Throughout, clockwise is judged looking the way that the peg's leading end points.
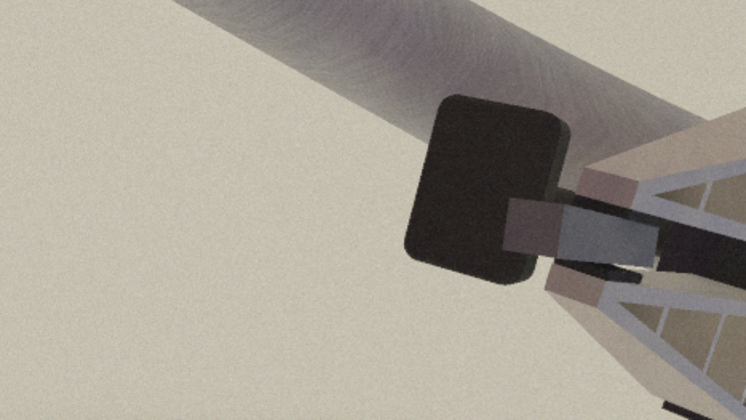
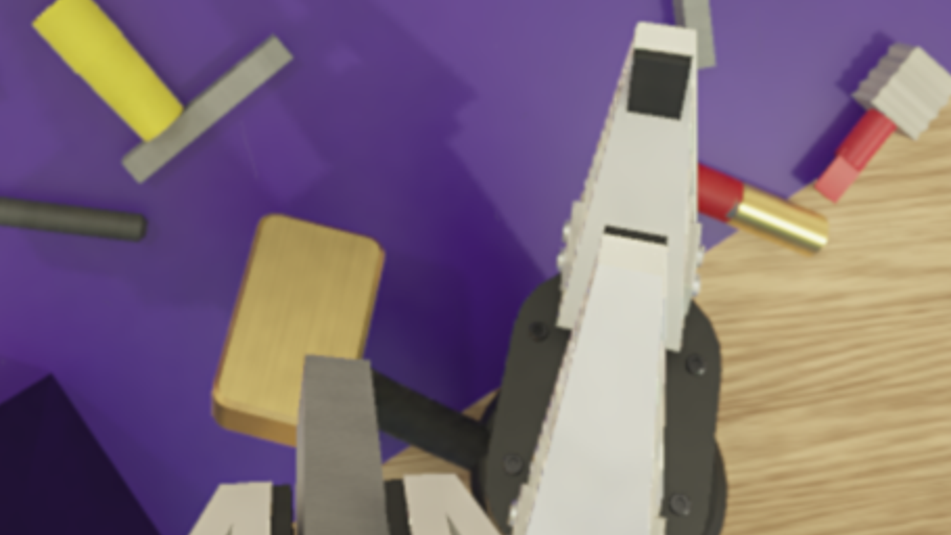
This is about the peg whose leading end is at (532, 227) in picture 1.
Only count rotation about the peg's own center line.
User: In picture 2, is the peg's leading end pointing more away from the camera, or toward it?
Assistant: Away
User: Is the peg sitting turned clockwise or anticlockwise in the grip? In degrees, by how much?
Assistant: 9° clockwise
